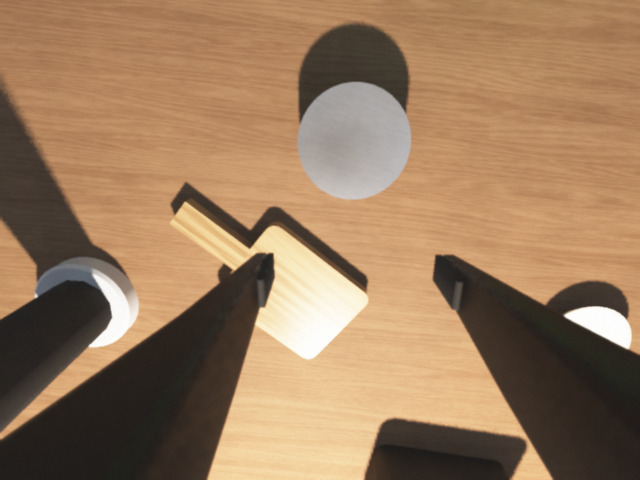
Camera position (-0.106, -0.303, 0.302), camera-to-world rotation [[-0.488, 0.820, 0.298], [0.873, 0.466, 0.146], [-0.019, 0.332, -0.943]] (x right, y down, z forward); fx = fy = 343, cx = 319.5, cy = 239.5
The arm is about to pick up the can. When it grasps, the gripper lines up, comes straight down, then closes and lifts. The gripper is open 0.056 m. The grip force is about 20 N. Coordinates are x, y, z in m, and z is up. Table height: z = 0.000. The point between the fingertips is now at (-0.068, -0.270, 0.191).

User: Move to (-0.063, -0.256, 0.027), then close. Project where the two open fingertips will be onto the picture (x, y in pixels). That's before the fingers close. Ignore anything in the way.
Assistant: (316, 197) and (385, 198)

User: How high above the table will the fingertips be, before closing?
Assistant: 0.027 m

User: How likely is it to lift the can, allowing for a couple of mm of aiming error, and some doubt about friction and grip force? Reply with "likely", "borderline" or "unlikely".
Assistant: unlikely

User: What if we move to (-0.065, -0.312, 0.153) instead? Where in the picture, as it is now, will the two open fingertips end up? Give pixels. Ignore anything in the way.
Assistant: (200, 192) and (326, 193)

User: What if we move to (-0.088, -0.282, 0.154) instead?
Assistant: (282, 181) and (413, 182)

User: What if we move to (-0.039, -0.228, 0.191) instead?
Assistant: (337, 372) and (478, 374)

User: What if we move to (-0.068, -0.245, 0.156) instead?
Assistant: (334, 259) and (456, 261)
